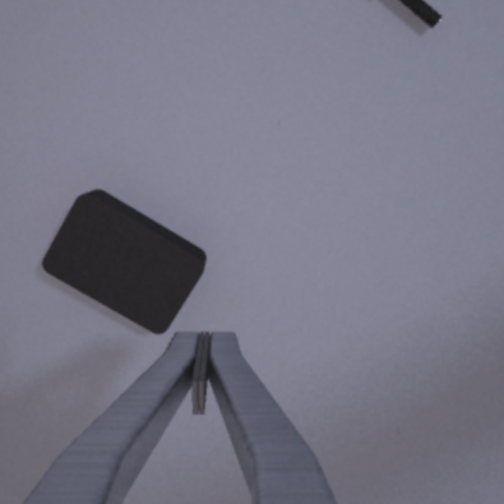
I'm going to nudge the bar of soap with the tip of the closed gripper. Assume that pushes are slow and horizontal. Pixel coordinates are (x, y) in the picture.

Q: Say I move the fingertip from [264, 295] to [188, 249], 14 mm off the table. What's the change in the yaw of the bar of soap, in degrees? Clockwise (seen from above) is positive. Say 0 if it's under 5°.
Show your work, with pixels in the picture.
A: In the picture, it goes mostly left.
The center of mass is at [127, 260].
The push's line passes above the center of mass.
Pushing left, above the center of mass, turns it counterclockwise.
Answer: -16
